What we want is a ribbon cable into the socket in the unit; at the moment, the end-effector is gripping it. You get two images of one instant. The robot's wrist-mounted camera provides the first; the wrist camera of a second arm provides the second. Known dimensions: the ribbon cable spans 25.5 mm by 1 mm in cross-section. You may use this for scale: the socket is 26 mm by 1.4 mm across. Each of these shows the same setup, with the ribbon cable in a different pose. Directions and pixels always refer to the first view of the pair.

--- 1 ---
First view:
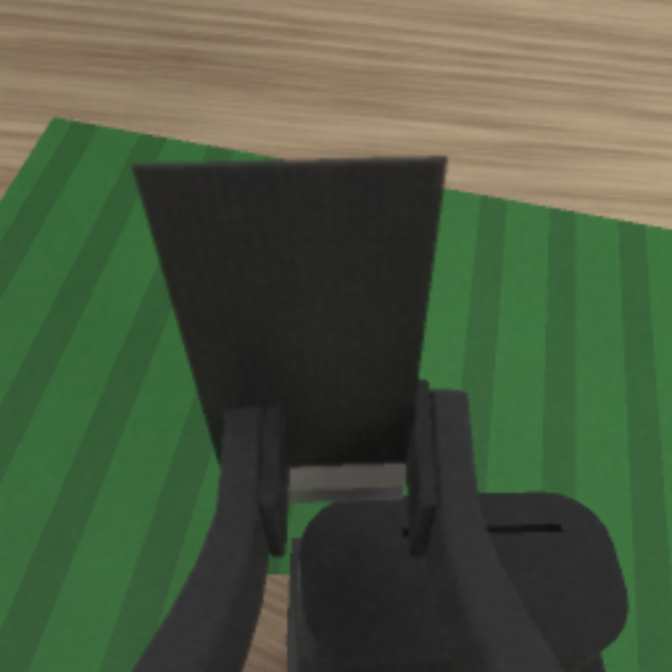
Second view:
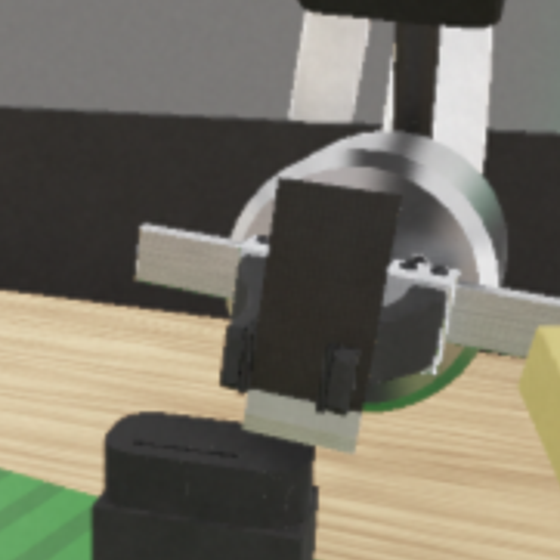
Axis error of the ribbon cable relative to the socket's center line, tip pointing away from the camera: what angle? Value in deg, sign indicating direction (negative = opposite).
+2

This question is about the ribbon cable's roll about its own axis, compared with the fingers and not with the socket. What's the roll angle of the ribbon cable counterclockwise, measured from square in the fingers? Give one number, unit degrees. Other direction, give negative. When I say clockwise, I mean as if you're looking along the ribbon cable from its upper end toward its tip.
+2

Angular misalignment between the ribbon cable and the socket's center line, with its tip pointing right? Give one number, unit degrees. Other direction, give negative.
+5
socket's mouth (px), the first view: [483, 529]

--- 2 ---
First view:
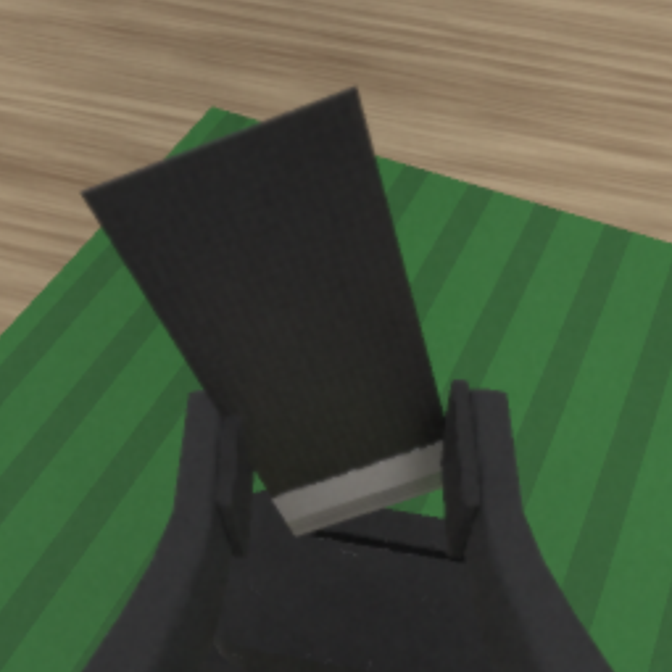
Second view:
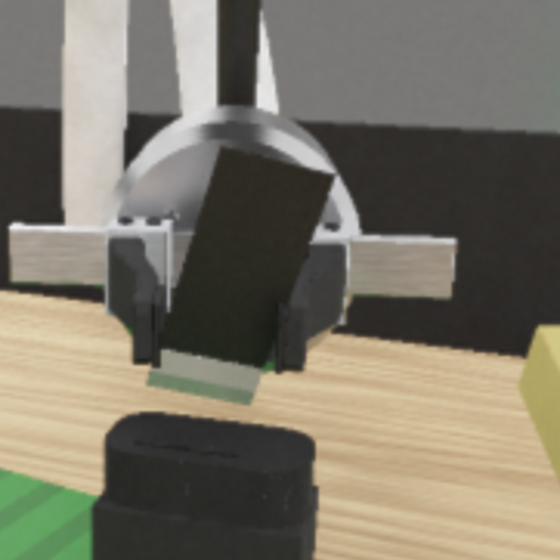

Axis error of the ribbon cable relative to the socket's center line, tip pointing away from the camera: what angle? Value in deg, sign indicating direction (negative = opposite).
-5

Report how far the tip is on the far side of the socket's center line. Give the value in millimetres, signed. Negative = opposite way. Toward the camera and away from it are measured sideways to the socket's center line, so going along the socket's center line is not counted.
-0.5

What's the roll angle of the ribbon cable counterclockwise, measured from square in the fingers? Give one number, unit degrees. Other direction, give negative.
+11

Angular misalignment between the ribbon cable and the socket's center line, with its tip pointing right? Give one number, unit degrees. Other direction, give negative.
+16
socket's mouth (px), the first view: [391, 545]

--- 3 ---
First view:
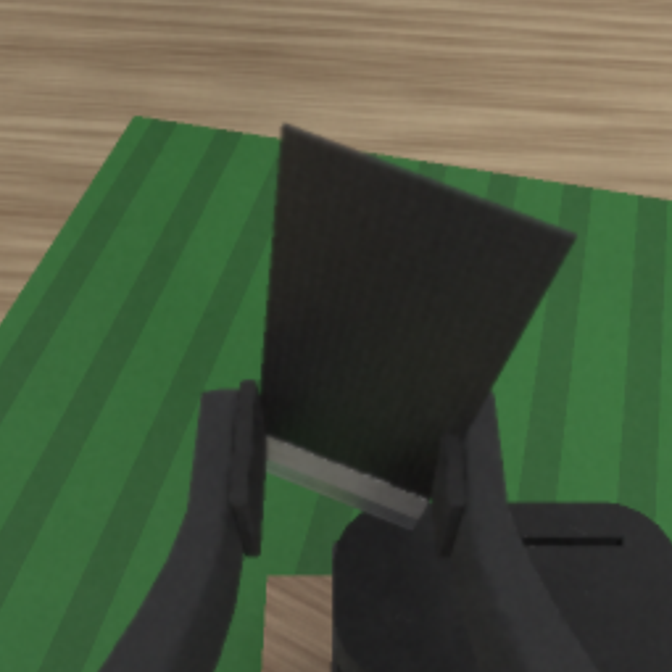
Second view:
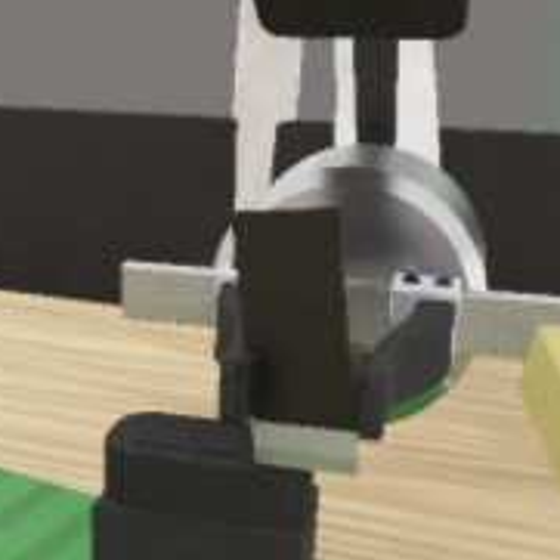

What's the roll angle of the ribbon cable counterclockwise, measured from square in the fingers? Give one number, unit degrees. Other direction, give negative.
-20

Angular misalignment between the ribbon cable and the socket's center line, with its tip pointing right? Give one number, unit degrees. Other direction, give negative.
-9
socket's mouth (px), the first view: [533, 540]
